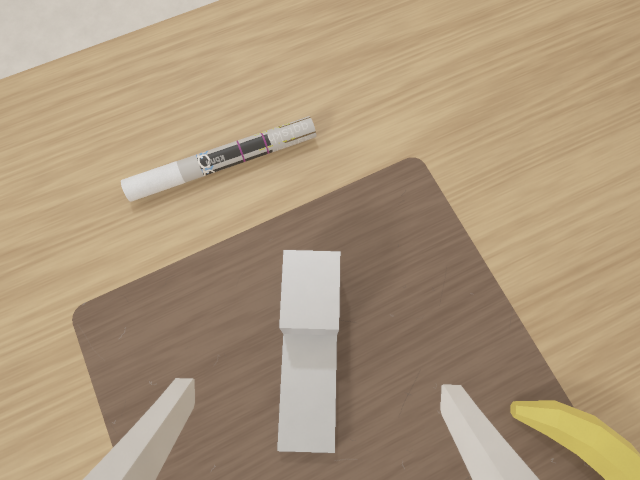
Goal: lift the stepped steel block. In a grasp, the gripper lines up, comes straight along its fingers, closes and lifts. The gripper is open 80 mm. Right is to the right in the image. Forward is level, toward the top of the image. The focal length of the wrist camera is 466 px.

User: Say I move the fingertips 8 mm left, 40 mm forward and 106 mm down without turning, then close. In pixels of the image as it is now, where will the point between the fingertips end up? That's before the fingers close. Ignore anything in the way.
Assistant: (304, 317)

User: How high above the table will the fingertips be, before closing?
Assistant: 44 mm

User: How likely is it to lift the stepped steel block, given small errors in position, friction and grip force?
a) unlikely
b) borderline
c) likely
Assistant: b
